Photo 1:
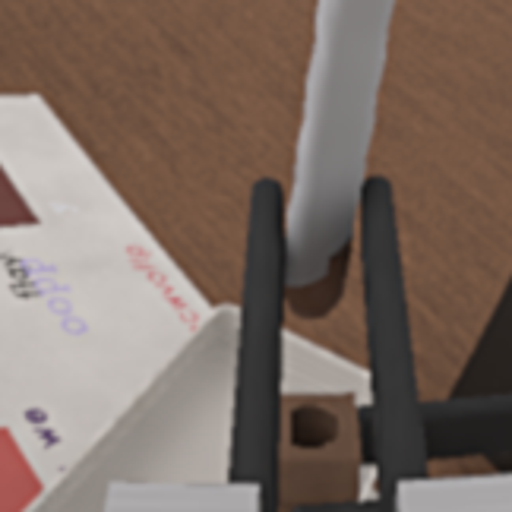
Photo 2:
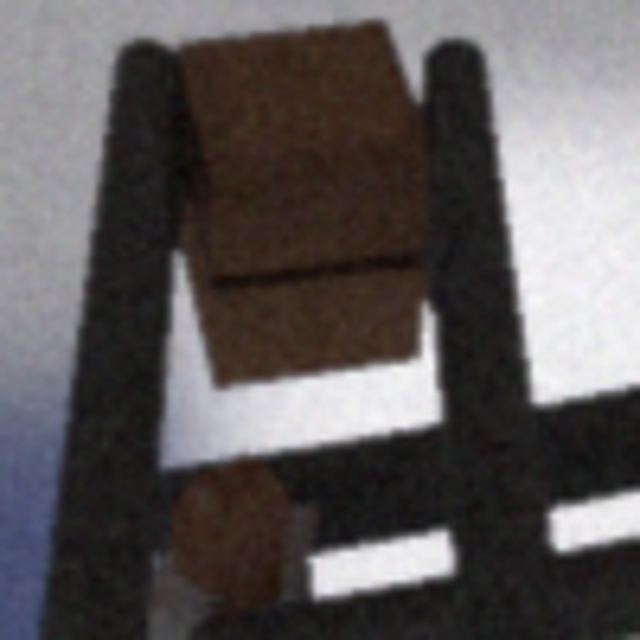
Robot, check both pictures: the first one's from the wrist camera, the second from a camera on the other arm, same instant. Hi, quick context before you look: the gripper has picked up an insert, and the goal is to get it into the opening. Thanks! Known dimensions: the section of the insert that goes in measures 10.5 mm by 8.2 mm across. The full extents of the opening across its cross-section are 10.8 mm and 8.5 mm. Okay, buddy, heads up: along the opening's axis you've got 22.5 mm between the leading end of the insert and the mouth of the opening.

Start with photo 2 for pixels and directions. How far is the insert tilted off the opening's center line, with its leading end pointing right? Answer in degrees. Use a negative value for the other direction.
1

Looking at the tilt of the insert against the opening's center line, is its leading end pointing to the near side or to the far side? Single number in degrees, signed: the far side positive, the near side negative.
8

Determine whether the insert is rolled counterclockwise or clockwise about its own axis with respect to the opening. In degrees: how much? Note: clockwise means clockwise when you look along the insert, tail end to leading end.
clockwise, 29°

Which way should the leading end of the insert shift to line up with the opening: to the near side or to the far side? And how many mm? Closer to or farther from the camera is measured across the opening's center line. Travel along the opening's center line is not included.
far side, 1.1 mm

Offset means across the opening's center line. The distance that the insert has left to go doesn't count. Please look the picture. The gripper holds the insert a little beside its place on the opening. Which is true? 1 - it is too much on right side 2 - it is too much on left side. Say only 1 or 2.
2

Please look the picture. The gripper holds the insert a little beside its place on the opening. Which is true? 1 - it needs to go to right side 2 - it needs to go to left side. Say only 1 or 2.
1
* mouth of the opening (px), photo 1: (309, 425)
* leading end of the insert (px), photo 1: (308, 307)
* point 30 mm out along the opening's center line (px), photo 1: (309, 290)
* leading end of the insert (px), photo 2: (232, 475)
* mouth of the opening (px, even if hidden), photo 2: (296, 300)
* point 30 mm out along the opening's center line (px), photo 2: (286, 516)
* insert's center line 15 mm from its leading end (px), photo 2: (228, 587)
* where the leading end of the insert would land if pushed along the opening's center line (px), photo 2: (235, 308)
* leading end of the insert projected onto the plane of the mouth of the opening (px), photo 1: (308, 406)
